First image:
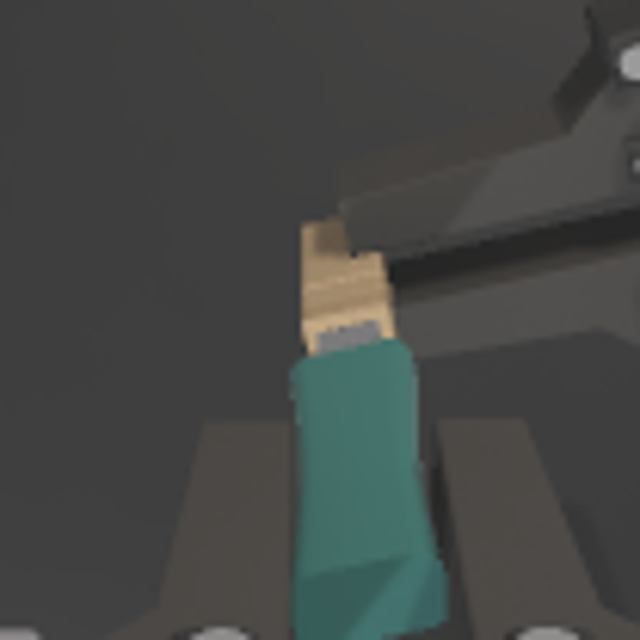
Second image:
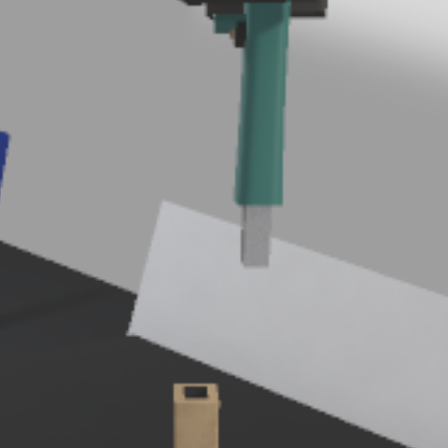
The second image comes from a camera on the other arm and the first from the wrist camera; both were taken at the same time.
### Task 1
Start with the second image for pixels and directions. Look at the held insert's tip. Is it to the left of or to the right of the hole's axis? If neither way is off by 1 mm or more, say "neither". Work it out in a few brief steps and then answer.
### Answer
Tip at (254, 263), hole at (195, 392)
Gap along the axis ≈ 26.1 mm
Pushed straight in, it lands at (248, 395)
Its miss has a component of 52.4 px right
Scale that way ≈ 4.93 px/mm
Offset = 52.4 / 4.93 = 10.6 mm
Final answer: right
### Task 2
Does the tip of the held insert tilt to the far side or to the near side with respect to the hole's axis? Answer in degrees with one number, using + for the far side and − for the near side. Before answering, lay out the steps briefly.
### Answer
If it were straight, the held insert would be seen about 81° from end-on
It's seen about 81° from end-on
Its tail end leans 81 - 81 = 0°
Final answer: 0
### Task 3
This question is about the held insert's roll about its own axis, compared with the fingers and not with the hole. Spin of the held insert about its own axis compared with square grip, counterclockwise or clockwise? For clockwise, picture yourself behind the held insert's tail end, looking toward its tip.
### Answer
counterclockwise
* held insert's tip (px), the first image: (351, 342)
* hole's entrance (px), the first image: (350, 341)
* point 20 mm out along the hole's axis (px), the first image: (354, 401)
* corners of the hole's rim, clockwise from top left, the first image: (319, 332), (374, 319), (382, 351), (327, 363)
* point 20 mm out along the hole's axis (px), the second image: (197, 294)
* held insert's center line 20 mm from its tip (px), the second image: (259, 148)
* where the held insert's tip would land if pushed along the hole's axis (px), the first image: (346, 269)
